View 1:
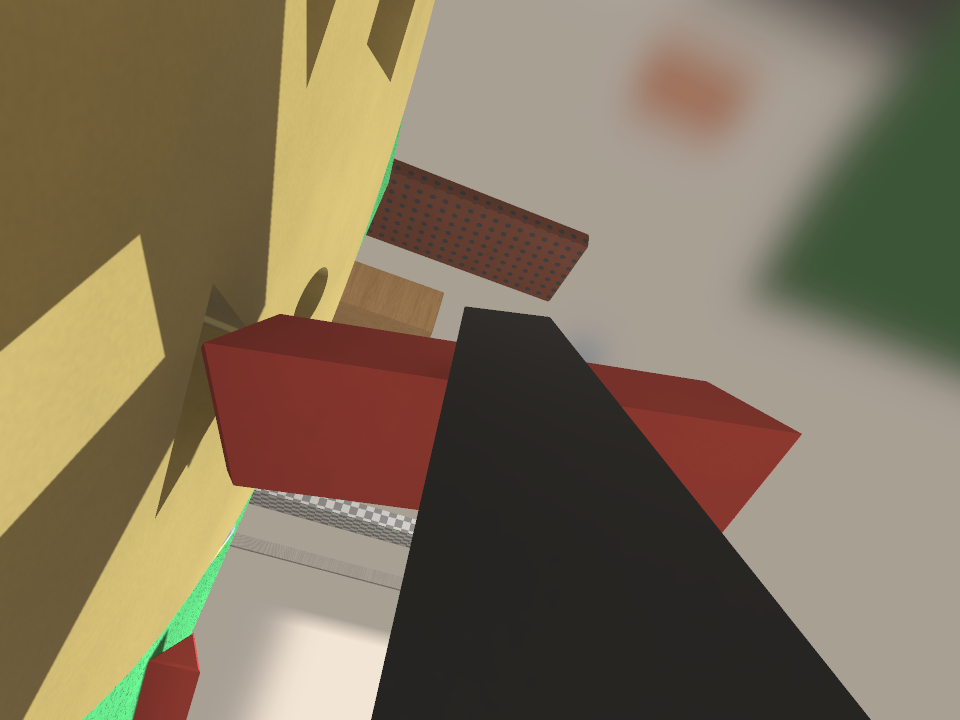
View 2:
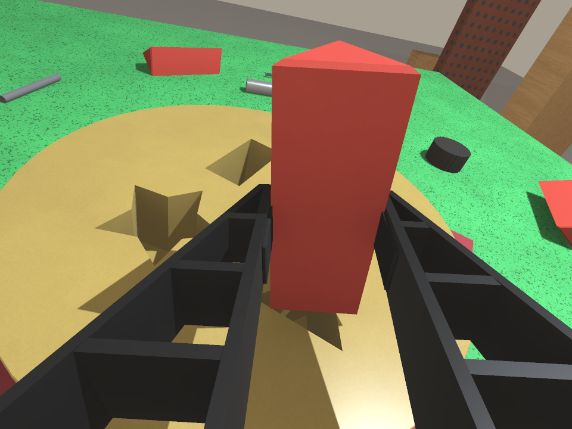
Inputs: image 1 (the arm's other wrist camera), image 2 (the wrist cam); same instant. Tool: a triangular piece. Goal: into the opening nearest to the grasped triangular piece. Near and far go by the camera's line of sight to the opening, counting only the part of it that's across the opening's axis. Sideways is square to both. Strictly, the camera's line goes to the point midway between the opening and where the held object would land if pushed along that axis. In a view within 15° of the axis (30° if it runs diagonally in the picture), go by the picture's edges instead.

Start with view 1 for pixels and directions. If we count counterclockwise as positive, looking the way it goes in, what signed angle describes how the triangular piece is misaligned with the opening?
24°
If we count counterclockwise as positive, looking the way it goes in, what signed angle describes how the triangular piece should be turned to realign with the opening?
-24°
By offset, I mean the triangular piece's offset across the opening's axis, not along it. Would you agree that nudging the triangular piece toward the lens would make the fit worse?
No
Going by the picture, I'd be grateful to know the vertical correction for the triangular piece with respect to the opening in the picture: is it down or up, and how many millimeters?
Down, 1 mm
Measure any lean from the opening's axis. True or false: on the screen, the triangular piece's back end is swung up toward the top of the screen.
True
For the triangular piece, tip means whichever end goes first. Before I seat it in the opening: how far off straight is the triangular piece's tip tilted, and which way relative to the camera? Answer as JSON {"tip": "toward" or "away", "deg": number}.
{"tip": "away", "deg": 6}
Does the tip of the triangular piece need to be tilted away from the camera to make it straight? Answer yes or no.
no
